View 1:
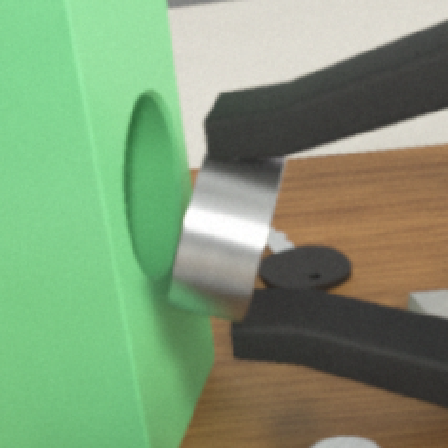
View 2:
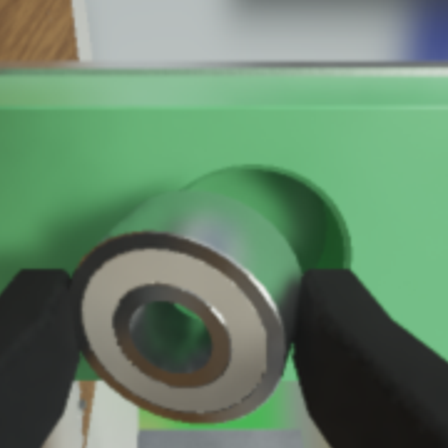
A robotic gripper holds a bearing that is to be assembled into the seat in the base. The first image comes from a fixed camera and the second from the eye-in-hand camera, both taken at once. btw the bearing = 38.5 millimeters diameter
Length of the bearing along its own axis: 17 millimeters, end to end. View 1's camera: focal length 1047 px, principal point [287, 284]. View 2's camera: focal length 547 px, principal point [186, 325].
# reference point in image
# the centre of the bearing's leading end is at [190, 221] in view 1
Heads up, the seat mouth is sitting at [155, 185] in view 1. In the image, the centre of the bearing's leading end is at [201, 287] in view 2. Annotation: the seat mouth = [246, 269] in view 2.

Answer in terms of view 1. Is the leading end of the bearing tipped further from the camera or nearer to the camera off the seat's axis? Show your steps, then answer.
If it were straight, the bearing would be seen about 74° from end-on
It's seen about 87° from end-on
Its tail end leans 87 - 74 = 13° further from the camera, so its leading end points nearer to the camera
Answer: nearer

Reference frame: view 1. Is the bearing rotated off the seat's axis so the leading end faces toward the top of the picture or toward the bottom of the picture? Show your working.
Leading end at [190, 221]
10 mm back along its center line: [234, 233]
If it were straight, that would be at [234, 221]
The difference has a component of 12.1 px toward the bottom of the picture
At about 4.53 px/mm, that's 12.1 / 4.53 = 2.7 mm
Its tail end leans asin(2.7 / 10) = 16° that way, so its leading end points toward the top of the picture
Answer: up

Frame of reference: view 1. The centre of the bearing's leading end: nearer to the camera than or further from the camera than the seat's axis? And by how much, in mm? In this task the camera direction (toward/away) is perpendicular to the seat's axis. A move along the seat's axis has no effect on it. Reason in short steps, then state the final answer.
View 1: leading end at [190, 221], seat at [155, 185]
View 2: leading end at [201, 287], seat at [246, 269]
Let g be the gap along the axis, d the offset away from view 1's camera, and s the offset downward in view 1
s ≈ 8.0 mm
In view 1 it looks 7.6 mm out along the axis: 0.95 g + 0.3 d - 0.01 s = 7.6
In view 2 it looks -8.9 mm across the axis (right is positive): -0.62 d - 0.78 s = -8.9
Solving: g = 6.7 mm, d = 4.3 mm
Answer: further, 4.3 mm
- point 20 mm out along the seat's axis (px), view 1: [244, 184]
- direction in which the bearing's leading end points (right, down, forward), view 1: [-0.97, -0.25, -0.05]
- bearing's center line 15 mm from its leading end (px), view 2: [174, 332]
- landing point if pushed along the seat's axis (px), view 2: [200, 272]
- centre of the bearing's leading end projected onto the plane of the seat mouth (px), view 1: [161, 221]
